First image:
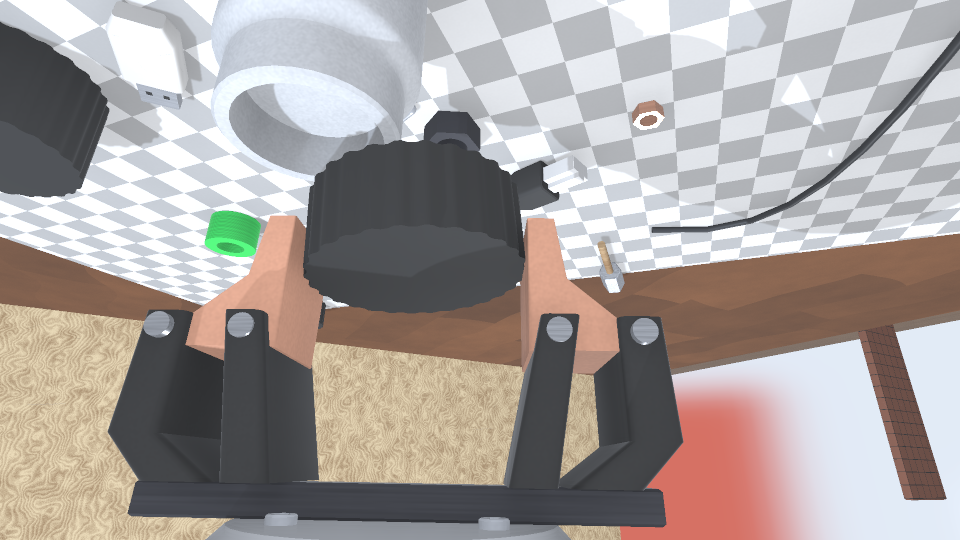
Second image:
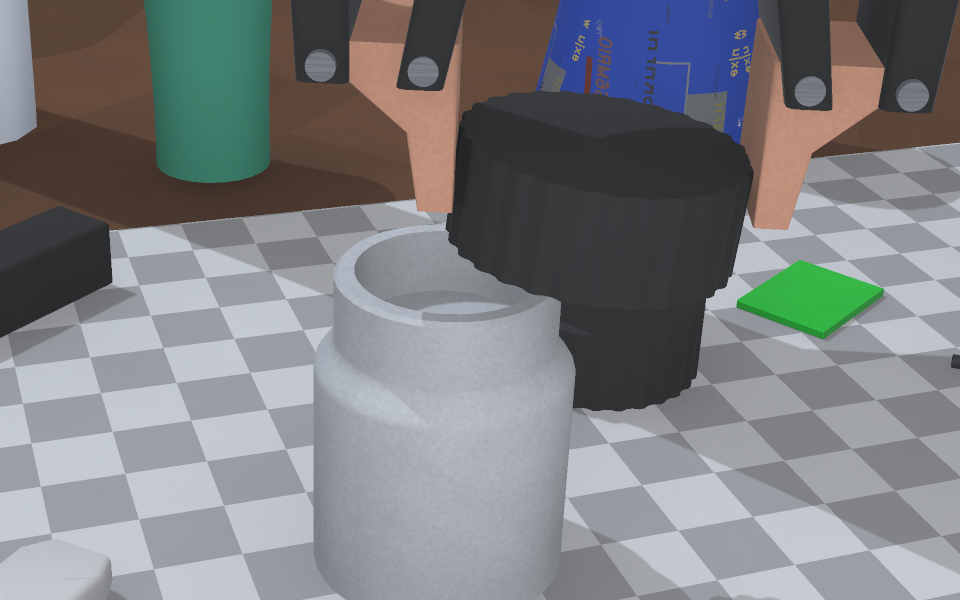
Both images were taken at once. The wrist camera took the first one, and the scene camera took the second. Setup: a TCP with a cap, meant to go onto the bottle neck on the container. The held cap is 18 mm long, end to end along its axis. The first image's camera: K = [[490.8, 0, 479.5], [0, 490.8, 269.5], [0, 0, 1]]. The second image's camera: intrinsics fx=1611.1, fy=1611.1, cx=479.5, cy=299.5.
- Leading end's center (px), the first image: [416, 205]
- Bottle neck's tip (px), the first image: [309, 136]
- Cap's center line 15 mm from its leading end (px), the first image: [417, 265]
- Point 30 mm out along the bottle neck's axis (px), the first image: [287, 262]
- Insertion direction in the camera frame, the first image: [0.02, -0.93, 0.38]
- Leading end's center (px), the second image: [589, 245]
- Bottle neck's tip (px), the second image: [448, 270]
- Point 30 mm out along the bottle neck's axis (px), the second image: [455, 105]
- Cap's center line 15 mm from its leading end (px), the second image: [604, 159]
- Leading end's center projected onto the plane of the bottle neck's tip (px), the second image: [583, 305]
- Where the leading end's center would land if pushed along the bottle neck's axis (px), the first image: [419, 165]
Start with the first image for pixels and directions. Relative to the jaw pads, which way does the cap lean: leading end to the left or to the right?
Left
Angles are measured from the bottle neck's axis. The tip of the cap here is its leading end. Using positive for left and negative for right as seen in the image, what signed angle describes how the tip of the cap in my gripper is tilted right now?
4°
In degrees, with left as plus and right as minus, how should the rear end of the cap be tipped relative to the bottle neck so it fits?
+4°
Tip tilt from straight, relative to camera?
3° away from the camera.
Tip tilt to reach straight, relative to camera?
3° toward the camera.
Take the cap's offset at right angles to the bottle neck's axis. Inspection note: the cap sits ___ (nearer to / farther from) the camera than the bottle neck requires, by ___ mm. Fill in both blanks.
Farther from, 3.6 mm
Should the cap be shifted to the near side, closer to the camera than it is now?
Yes
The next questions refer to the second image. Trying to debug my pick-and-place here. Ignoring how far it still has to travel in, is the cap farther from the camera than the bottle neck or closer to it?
Closer
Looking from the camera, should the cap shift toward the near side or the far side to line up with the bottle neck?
Far side
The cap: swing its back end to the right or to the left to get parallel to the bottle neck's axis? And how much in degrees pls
Left, 5 degrees
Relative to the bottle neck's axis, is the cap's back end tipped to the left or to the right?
Right
